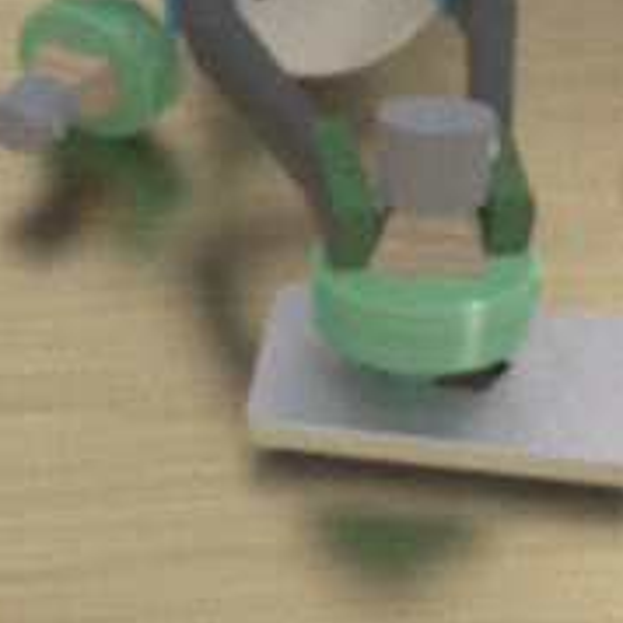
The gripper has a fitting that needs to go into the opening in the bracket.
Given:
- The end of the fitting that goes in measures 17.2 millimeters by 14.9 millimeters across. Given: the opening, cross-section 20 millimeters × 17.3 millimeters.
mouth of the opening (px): (462,361)
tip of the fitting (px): (417,357)
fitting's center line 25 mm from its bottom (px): (425,260)
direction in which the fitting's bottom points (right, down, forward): [0.02, 0.68, 0.73]
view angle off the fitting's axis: 50°
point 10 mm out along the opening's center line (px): (467,324)
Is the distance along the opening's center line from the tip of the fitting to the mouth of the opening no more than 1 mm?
yes
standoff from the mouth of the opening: 0.3 mm
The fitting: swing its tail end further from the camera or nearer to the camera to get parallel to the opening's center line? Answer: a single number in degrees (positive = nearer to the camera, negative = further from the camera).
0
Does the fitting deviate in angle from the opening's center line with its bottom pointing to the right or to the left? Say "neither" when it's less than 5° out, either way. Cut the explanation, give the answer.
neither
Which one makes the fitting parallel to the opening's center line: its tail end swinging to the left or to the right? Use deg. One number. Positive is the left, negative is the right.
-1
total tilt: 1°
